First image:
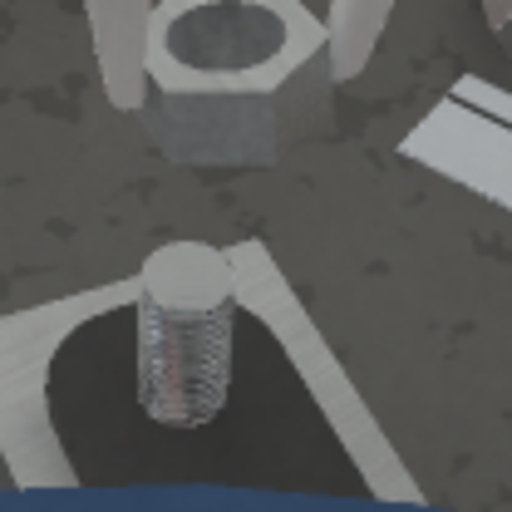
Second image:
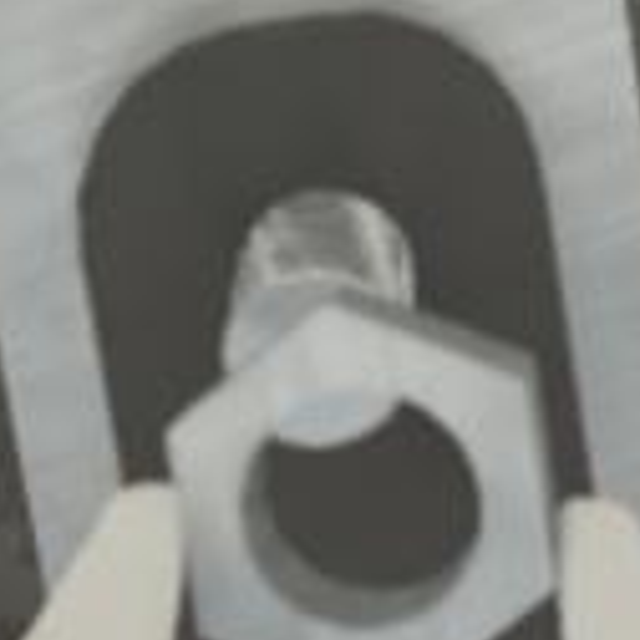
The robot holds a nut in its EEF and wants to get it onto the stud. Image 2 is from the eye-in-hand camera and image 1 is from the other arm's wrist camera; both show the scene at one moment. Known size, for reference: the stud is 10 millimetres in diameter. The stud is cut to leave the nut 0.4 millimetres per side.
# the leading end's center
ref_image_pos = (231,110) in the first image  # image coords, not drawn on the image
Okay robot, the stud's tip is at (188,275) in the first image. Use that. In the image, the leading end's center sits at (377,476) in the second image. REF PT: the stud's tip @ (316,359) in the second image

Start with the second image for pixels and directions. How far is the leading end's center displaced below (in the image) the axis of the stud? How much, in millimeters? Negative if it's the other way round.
-0.2
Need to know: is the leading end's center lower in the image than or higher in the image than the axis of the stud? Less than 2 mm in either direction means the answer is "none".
none
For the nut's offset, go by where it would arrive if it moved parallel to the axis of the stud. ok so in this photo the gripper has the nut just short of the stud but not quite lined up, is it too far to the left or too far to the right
too far to the right
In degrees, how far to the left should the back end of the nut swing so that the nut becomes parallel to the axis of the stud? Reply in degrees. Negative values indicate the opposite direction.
-5
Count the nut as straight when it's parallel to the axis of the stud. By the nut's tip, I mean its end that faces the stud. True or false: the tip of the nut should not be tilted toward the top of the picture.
False
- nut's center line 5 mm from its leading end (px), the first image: (227,67)
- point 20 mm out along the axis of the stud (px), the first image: (195,133)
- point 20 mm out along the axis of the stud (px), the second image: (306,468)
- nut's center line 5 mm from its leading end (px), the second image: (367,495)
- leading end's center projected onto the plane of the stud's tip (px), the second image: (380,355)
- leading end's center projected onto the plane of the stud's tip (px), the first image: (219,267)
